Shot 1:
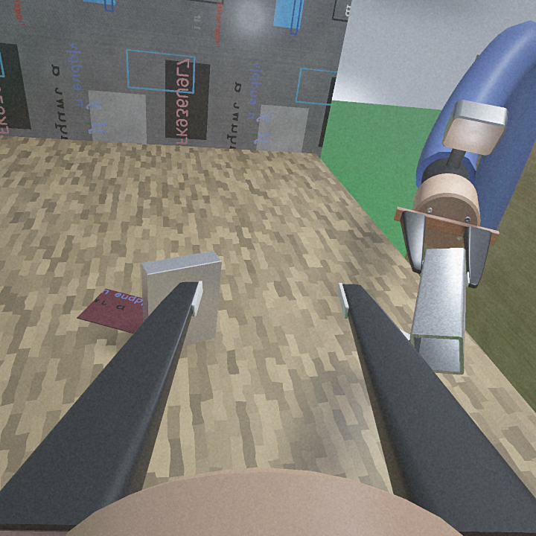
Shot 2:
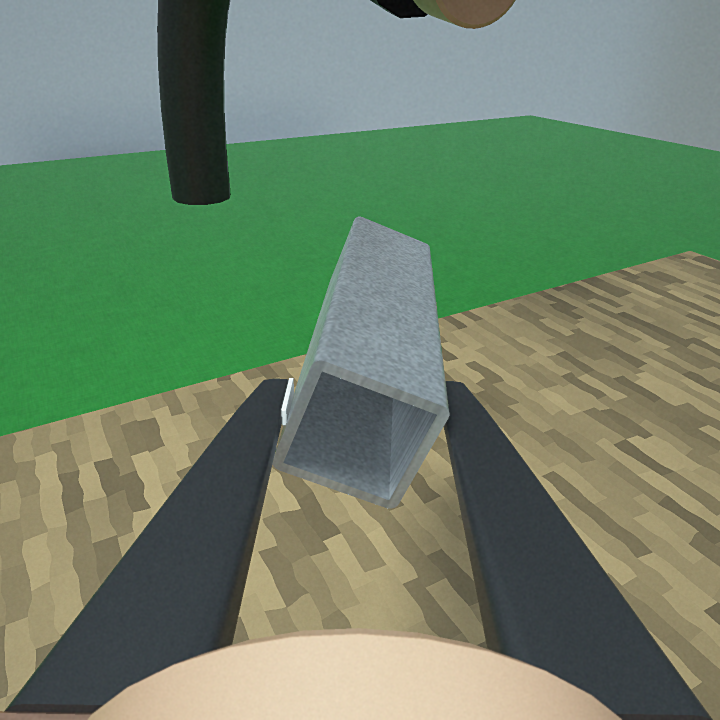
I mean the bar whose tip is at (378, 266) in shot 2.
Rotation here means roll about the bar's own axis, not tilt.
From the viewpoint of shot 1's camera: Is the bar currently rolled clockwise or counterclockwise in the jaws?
Counterclockwise
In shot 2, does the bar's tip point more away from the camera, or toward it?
Away
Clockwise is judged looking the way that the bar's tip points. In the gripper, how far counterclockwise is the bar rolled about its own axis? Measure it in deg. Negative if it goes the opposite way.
-21.1
